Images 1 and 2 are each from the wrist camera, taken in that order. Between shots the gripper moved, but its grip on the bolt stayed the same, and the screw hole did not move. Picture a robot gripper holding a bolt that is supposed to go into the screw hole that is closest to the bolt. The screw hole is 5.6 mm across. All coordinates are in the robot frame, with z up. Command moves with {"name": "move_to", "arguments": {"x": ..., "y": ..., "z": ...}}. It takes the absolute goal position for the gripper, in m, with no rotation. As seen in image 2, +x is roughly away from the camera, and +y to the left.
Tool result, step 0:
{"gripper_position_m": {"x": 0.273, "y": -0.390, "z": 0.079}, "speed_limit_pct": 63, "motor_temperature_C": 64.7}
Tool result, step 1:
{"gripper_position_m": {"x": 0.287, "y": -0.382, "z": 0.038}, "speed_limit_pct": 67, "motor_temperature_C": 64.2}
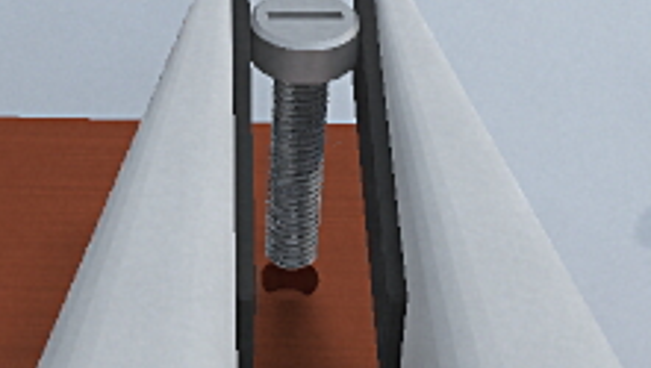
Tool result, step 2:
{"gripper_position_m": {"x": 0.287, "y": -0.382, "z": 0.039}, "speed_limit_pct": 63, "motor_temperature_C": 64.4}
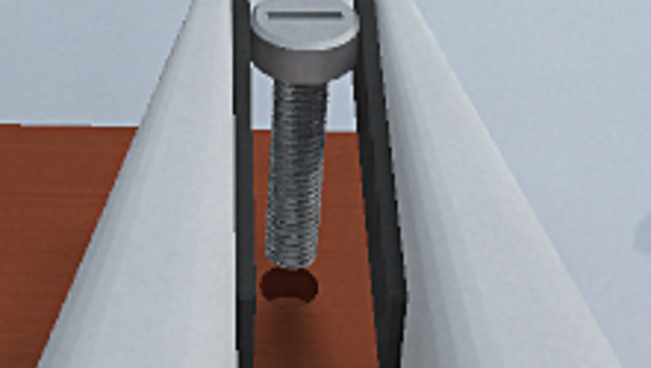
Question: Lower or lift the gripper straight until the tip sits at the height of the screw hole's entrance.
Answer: {"name": "move_to", "arguments": {"x": 0.287, "y": -0.382, "z": 0.035}}
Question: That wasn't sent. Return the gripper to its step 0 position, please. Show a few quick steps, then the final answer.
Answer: Now at {"x": 0.287, "y": -0.382, "z": 0.039}
Move by {"x": -0.014, "y": -0.008, "z": 0.040}
x: 0.287 - 0.014 = 0.273
y: -0.382 - 0.008 = -0.390
z: 0.039 + 0.040 = 0.079
So: {"name": "move_to", "arguments": {"x": 0.273, "y": -0.390, "z": 0.079}}
